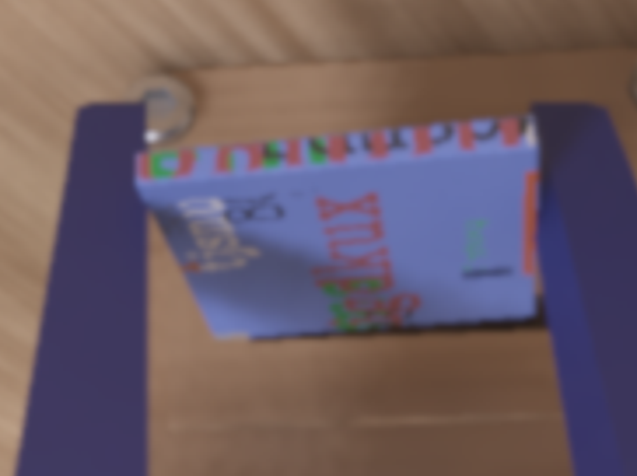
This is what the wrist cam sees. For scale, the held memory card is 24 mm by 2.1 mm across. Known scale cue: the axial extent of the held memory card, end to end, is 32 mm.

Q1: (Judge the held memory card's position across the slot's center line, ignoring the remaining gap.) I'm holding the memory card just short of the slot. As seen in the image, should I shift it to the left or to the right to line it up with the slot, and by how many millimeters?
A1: To the right, 2.3 mm
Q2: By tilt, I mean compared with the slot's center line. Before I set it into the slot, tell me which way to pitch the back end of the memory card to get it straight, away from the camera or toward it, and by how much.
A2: Away from the camera by 7°
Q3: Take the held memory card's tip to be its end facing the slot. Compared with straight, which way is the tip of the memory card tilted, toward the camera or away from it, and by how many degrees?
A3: Away from the camera, 7°
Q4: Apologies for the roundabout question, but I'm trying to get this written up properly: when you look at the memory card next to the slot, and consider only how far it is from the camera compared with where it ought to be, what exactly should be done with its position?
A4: Move it farther from the camera
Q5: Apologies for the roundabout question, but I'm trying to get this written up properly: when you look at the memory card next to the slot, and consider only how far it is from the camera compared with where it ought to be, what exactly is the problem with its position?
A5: It's too close to the camera
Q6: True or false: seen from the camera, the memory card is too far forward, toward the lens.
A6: True
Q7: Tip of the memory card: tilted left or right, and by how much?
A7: Right by 5°
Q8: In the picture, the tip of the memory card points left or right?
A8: right
